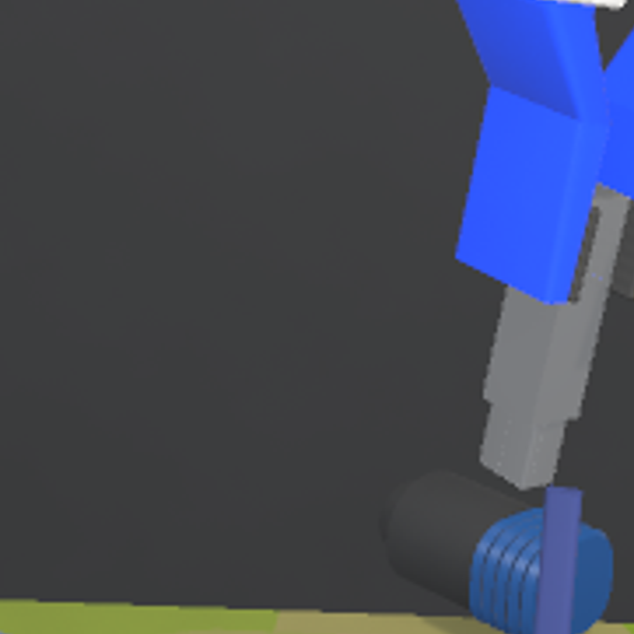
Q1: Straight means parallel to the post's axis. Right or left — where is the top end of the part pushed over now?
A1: It is pushed over to the right.
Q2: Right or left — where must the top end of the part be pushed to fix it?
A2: It must be pushed to the left.
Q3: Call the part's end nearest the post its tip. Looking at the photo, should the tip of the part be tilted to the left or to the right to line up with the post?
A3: To the right.
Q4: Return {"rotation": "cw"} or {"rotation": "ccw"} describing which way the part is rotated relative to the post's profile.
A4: {"rotation": "cw"}
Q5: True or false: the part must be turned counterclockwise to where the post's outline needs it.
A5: True
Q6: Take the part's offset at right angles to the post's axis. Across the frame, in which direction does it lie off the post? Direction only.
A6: left
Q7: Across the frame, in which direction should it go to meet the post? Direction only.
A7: right
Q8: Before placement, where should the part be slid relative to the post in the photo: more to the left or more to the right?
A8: It should be slid more to the right.
